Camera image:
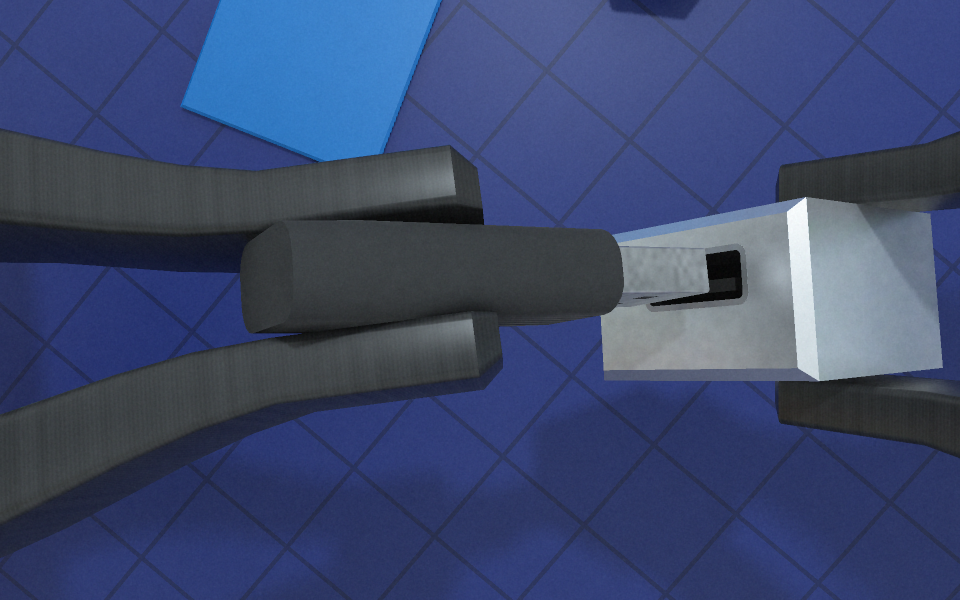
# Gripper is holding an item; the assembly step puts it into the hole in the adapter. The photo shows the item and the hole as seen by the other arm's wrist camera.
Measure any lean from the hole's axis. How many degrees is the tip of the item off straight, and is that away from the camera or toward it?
6°, toward the camera

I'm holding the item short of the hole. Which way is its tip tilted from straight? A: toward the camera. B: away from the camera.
A

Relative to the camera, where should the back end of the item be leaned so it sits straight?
Toward the camera

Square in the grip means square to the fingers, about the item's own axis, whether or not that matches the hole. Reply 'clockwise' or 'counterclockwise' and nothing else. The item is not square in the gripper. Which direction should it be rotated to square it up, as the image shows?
counterclockwise

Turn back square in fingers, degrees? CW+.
-5°

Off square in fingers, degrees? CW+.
+5°

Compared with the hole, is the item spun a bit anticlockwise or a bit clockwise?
anticlockwise
